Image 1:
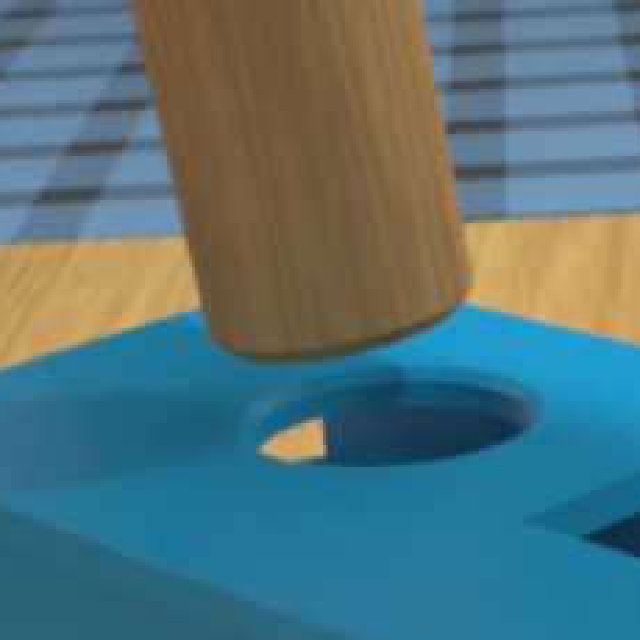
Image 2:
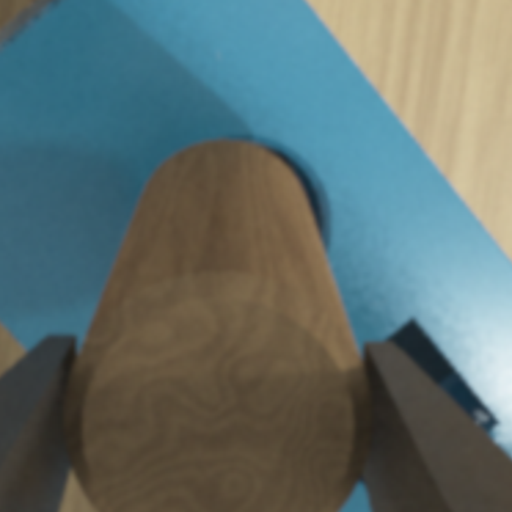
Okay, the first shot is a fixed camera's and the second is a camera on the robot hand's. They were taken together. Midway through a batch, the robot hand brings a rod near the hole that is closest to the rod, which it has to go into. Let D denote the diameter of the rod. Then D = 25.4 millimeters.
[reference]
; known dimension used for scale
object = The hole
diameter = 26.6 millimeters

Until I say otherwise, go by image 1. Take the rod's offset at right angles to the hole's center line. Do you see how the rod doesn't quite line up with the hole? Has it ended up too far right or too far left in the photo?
It's ended up too far left.
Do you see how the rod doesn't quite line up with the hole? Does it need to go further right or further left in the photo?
It needs to go further right.
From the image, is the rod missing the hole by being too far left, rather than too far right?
Yes
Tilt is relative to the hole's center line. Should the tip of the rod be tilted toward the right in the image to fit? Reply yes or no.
no
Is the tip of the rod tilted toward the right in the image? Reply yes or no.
yes
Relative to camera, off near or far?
Far
